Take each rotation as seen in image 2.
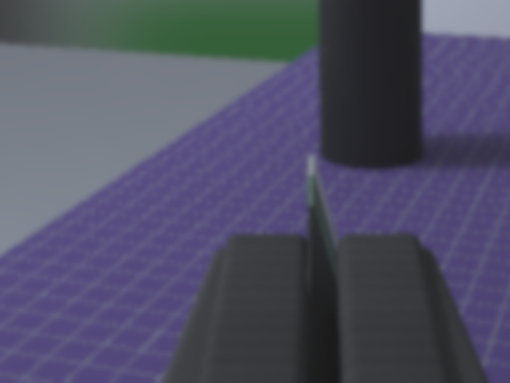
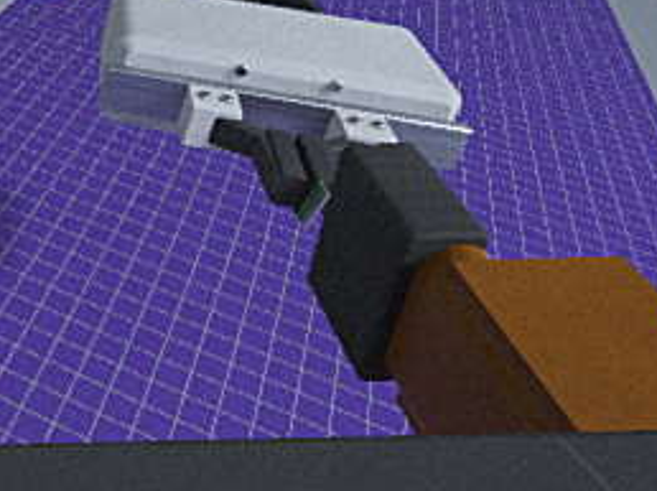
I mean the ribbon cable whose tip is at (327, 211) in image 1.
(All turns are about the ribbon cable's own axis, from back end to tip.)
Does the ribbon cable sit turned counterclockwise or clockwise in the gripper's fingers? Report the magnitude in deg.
15° clockwise
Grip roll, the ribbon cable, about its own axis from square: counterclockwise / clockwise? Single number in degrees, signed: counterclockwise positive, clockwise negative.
-15
